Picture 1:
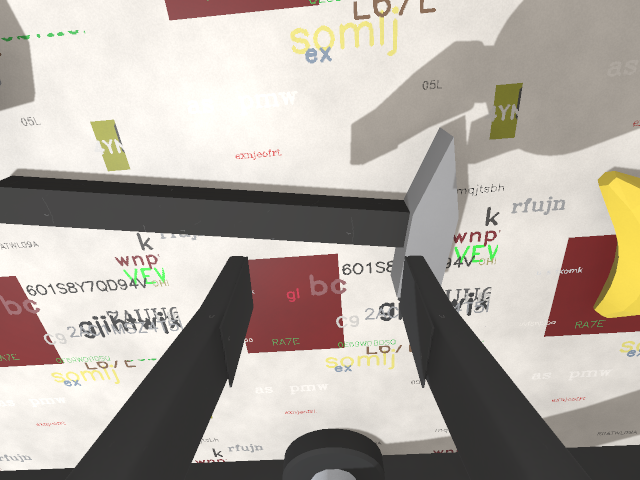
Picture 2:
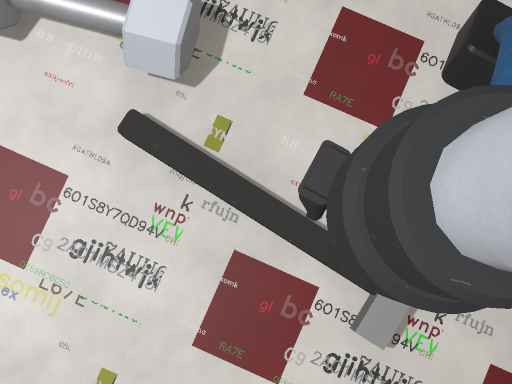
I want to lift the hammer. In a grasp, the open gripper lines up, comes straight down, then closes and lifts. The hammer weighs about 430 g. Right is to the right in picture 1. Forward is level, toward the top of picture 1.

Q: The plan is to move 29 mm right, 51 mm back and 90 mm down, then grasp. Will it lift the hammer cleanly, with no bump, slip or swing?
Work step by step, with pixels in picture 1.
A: Open fingertips: [329, 269] and [413, 268]
Their height above the table: 11 mm
Way in: a finger hits the hammer at [417, 295].
Answer: No.

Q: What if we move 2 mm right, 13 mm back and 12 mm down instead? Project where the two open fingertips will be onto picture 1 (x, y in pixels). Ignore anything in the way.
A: [264, 294] and [398, 294]

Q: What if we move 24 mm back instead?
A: [256, 335] and [395, 335]

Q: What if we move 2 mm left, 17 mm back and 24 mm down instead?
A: [260, 283] and [383, 282]

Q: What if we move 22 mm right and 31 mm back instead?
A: [313, 348] and [450, 348]
